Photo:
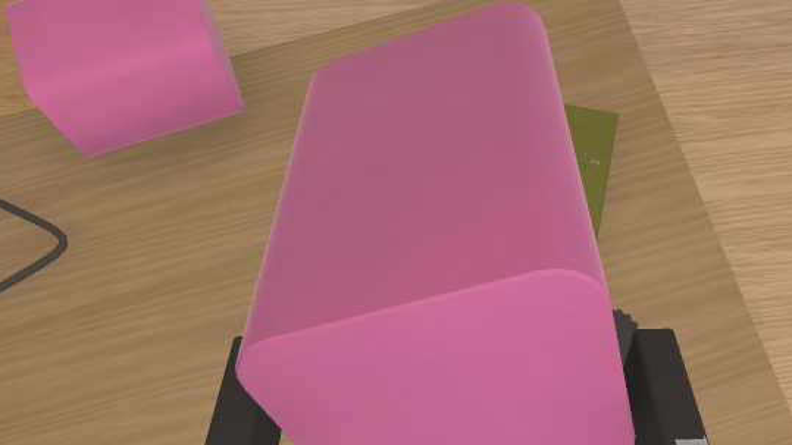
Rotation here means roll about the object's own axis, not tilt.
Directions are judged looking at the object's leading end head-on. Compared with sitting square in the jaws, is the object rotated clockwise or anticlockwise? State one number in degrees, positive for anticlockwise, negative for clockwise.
-17
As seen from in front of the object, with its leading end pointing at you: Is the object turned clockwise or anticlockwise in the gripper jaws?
clockwise
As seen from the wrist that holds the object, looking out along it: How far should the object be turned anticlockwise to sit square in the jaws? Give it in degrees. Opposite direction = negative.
-17
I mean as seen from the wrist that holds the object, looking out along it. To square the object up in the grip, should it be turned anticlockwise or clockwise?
clockwise
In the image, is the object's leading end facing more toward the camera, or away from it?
away
